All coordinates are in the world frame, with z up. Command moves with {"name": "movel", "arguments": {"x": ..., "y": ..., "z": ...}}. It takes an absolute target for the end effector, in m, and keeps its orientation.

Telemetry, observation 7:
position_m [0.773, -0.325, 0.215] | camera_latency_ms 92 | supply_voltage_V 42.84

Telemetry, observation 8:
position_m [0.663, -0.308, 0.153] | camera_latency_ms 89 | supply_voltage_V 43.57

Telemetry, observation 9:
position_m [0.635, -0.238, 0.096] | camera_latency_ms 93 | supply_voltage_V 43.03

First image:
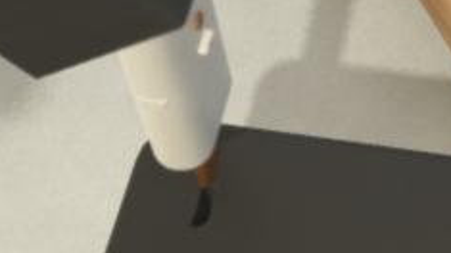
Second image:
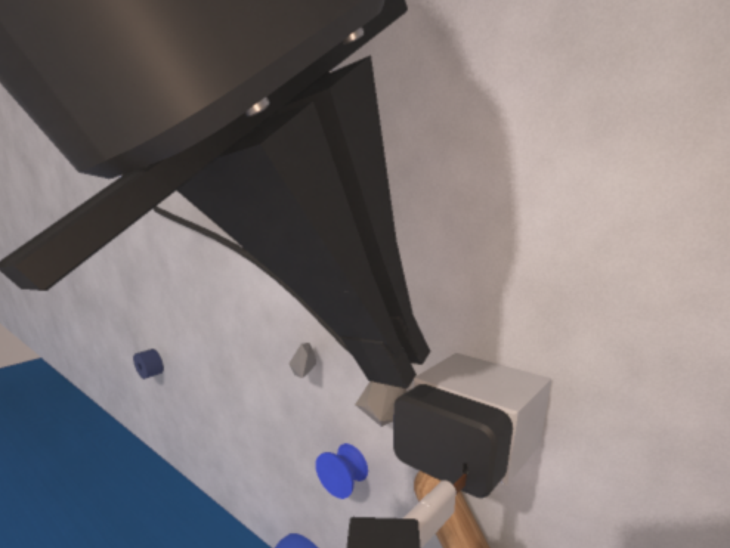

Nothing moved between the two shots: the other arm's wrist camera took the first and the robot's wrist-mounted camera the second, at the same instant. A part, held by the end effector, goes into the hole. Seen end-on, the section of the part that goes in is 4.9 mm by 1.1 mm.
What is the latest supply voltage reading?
43.03 V
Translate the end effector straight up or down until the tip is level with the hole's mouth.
{"name": "movel", "arguments": {"x": 0.635, "y": -0.238, "z": 0.096}}
